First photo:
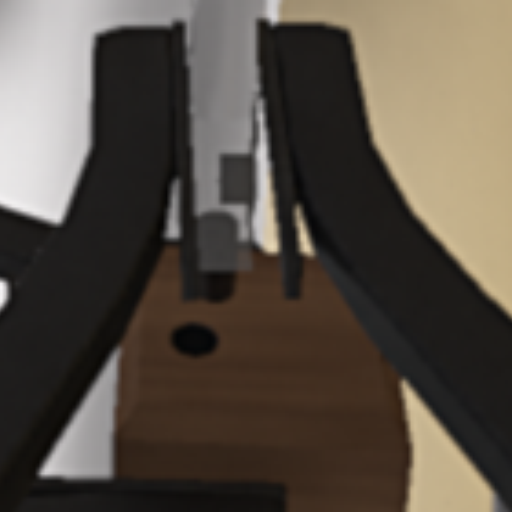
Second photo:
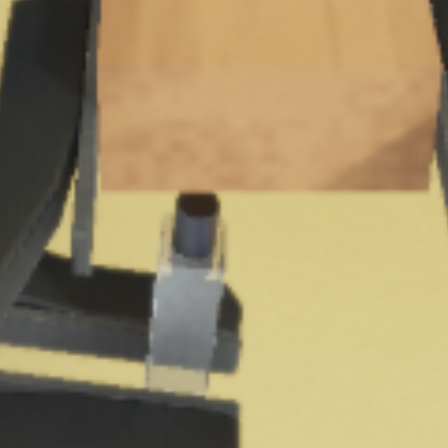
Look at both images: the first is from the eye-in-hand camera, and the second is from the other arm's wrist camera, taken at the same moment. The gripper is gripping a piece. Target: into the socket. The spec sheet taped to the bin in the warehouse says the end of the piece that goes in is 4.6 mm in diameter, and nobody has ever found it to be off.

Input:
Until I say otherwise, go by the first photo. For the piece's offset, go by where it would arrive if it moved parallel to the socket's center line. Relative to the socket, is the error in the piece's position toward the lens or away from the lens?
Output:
Toward the lens
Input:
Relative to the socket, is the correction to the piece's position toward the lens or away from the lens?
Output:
Away from the lens
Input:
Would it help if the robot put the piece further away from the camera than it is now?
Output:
Yes
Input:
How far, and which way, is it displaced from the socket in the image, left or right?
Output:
2 mm right
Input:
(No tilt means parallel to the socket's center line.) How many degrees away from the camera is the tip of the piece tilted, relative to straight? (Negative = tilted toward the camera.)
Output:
5°
